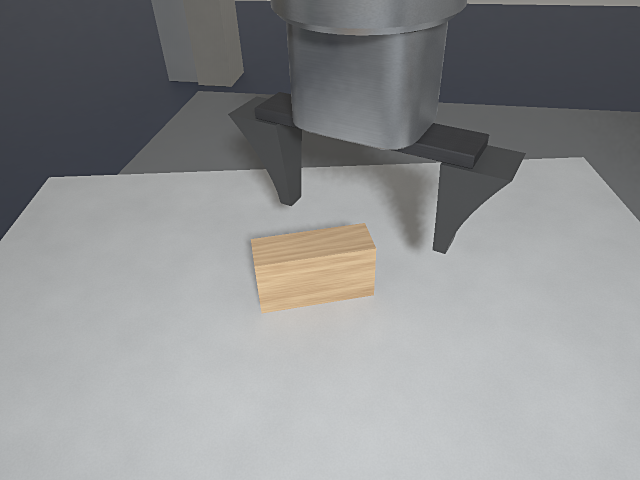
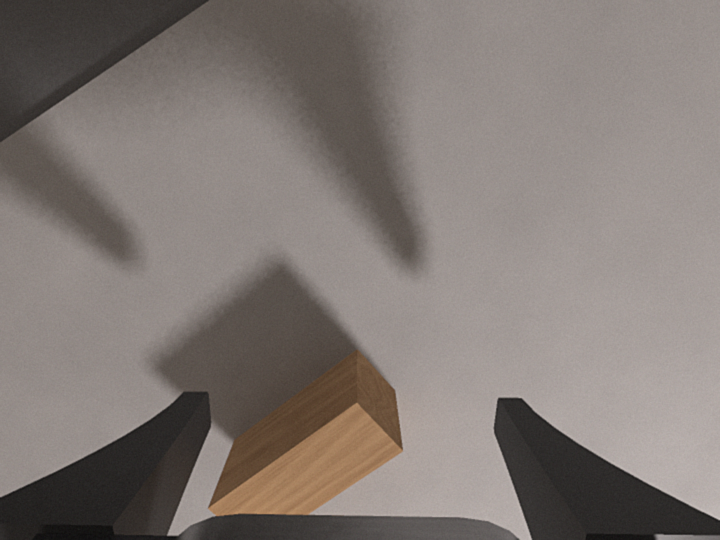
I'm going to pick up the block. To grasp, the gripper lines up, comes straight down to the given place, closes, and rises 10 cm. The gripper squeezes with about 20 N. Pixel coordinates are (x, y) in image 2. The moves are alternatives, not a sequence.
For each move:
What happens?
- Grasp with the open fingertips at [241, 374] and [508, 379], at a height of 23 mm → It slips out as the fingers close.
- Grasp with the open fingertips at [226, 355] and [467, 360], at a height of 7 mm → It slips out as the fingers close.
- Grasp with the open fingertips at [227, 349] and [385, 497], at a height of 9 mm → It's held firmly, and lifts cleanly.
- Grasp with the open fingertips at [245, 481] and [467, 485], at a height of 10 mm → A finger hits the block on the way in.
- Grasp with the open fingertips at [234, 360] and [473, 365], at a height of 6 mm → It slips out as the fingers close.
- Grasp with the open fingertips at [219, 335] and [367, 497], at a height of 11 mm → It's held firmly, and lifts cleanly.
